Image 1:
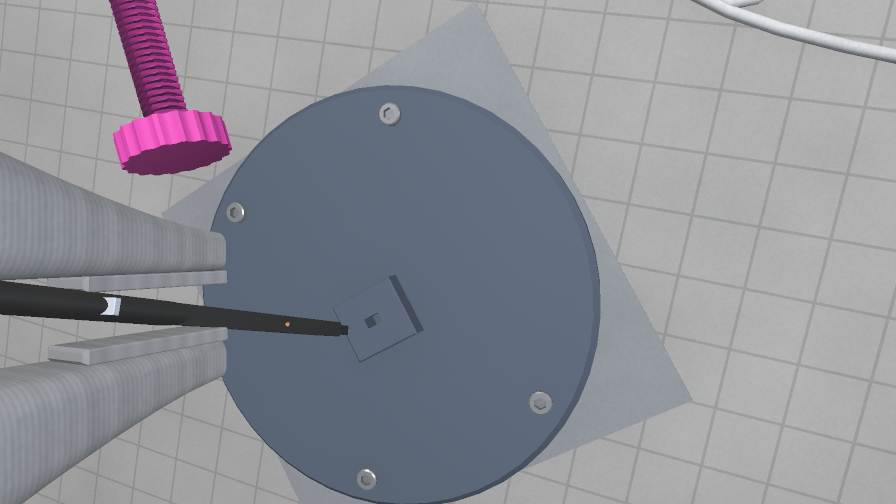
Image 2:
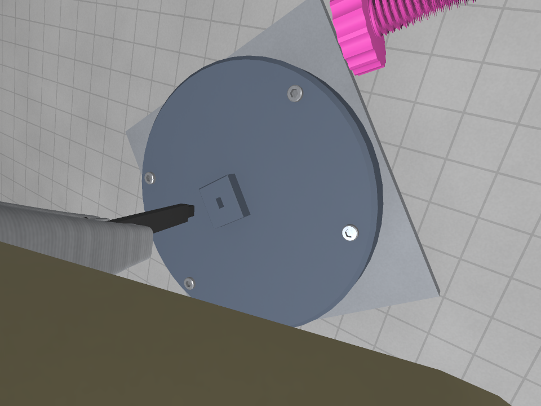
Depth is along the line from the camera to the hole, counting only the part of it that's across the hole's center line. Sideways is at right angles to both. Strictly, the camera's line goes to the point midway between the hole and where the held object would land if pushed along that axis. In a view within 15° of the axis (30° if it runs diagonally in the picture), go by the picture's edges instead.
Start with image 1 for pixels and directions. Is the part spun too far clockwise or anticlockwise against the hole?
clockwise
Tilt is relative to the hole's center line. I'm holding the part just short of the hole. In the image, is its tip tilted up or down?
Down
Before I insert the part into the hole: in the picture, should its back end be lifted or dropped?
Dropped
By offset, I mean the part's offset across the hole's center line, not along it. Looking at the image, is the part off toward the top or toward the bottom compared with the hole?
It's off toward the top of the image.
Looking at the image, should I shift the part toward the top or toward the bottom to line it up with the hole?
Shift it toward the bottom of the image.
